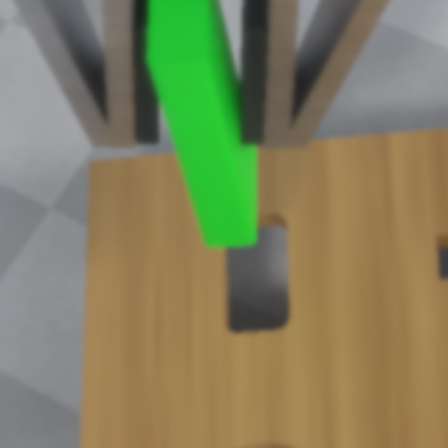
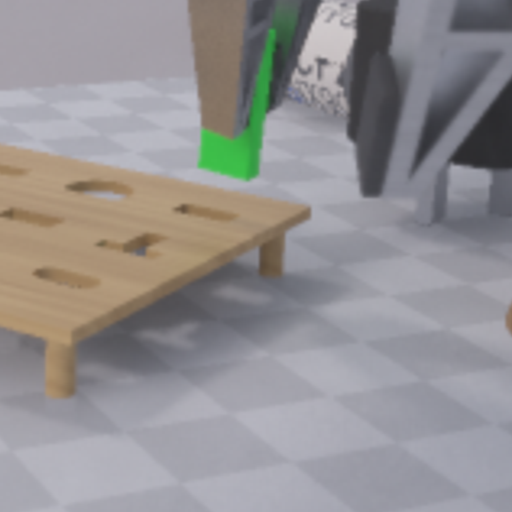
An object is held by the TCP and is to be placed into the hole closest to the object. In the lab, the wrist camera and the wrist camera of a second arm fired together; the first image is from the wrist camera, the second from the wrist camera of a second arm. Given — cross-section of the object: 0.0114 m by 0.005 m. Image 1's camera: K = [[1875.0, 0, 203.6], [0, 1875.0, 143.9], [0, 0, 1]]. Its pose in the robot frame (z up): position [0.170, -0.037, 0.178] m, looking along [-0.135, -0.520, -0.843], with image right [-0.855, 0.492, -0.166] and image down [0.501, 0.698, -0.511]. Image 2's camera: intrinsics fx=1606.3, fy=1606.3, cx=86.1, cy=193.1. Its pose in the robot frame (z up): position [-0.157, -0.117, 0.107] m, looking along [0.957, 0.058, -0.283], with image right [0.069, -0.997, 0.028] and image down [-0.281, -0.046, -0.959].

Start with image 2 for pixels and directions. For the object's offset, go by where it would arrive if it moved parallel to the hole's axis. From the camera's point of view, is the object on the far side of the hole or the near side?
The near side
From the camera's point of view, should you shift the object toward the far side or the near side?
The far side
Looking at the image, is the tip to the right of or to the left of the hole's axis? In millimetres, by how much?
Right, 3.9 mm
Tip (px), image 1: (230, 195)
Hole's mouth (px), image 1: (255, 272)
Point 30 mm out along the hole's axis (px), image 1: (205, 113)
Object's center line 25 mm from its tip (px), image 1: (186, 36)
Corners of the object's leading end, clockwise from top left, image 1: (206, 148), (256, 144), (256, 244), (203, 248)
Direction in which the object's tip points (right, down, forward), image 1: [0.16, 0.56, 0.81]
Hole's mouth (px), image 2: (205, 212)
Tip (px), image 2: (228, 171)
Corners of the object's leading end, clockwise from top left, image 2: (196, 167), (209, 162), (260, 175), (247, 181)
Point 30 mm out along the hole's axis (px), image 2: (213, 63)
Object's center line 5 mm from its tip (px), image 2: (230, 147)
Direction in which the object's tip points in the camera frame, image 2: [-0.08, 0.94, 0.32]
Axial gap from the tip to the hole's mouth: 8.9 mm
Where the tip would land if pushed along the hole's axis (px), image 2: (225, 215)
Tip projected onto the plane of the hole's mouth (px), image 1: (244, 238)
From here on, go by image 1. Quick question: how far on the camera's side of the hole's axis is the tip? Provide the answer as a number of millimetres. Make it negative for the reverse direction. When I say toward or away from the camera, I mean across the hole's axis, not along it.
-4.0
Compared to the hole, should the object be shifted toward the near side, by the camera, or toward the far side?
Toward the near side, 4.0 mm.
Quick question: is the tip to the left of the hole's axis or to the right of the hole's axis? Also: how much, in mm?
Left, 0.1 mm
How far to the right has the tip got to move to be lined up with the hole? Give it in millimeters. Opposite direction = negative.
0.1
